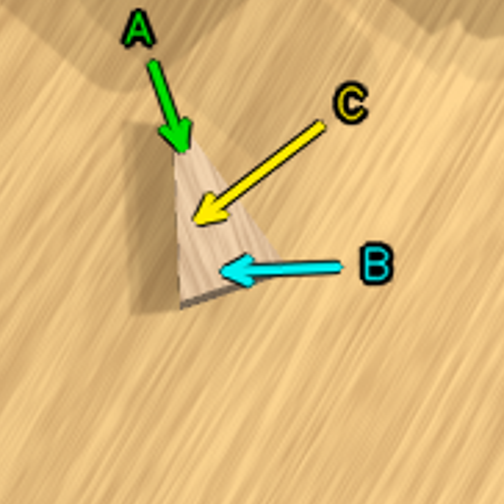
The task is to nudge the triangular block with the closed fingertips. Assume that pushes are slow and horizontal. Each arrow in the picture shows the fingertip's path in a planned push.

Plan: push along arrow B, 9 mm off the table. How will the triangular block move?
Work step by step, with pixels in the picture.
The push goes from (337, 267) to (226, 271).
In the picture, it goes mostly left.
The center of mass is at (212, 230).
The push's line passes below the center of mass.
Pushing left, below the center of mass, turns it clockwise.
Answer: It slides, and turns clockwise by about 20° (seen from above).
